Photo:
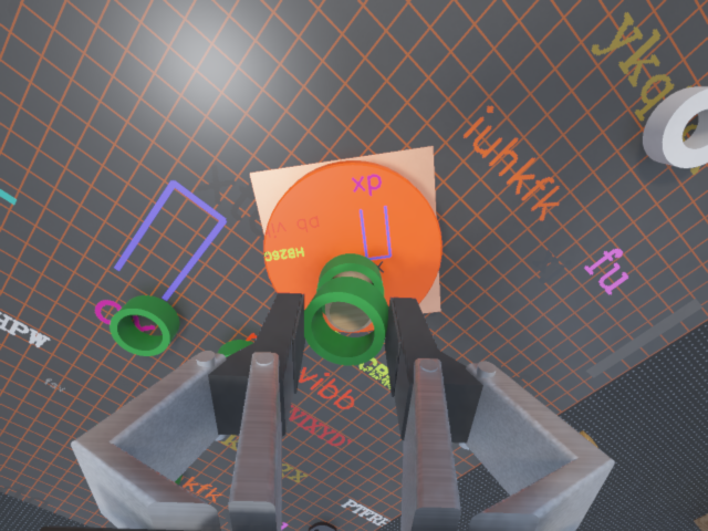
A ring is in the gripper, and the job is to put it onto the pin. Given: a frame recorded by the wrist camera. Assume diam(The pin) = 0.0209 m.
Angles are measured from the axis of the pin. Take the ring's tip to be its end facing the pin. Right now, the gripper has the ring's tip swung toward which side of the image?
Right

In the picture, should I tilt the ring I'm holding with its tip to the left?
Yes

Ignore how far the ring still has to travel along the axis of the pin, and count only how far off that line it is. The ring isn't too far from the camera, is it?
No, it isn't.
